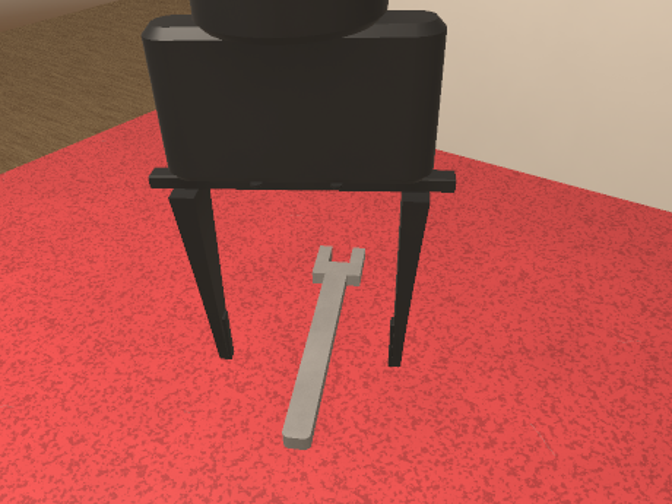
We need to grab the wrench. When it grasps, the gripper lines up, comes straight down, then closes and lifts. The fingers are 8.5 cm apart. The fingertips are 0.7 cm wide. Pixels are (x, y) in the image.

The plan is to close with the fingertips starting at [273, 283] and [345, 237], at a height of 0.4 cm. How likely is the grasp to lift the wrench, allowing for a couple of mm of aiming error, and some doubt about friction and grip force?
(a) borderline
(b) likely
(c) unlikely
c
